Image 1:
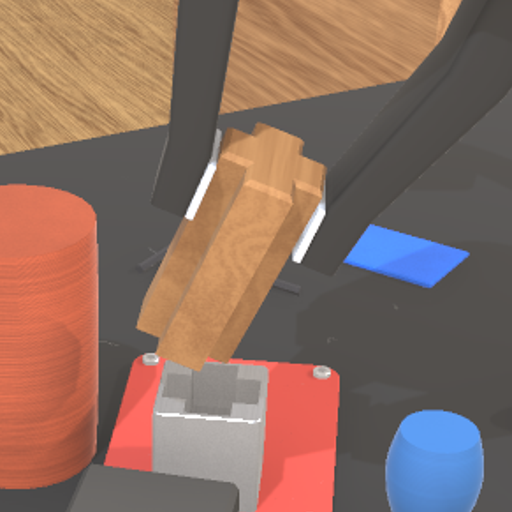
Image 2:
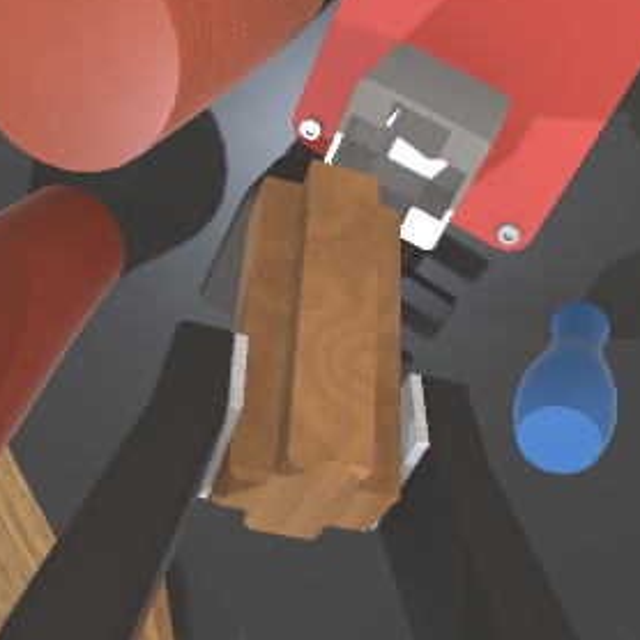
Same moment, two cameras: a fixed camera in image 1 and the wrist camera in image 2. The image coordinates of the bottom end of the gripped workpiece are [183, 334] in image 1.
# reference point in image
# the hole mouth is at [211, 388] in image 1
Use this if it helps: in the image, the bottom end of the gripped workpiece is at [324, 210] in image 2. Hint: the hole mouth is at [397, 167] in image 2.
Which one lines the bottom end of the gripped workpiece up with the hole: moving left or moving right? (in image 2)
Right
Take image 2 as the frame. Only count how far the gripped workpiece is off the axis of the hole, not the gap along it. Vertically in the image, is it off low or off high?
Low
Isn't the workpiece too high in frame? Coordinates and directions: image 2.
No
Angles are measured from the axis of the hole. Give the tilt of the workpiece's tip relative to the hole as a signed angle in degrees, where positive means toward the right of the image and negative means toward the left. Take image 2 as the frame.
-16°
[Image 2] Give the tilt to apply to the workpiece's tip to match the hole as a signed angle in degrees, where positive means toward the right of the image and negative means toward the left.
+16°
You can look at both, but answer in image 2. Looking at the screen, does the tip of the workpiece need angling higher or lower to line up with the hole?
Lower
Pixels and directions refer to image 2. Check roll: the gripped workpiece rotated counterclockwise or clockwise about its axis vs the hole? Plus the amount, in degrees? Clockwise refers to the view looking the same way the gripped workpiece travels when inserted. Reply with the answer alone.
0 deg
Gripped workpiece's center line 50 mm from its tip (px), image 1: [260, 189]
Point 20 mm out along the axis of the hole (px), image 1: [214, 322]
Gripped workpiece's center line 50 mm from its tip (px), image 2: [307, 449]
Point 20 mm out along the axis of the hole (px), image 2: [368, 210]
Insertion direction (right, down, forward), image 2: [0.34, -0.61, 0.72]
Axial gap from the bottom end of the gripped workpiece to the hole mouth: 19 mm
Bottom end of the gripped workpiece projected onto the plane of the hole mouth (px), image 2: [355, 171]
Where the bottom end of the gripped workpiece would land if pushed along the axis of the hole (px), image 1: [182, 396]
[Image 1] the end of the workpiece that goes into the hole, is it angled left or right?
left
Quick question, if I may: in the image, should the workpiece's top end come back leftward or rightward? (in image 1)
It should come back 20° leftward.
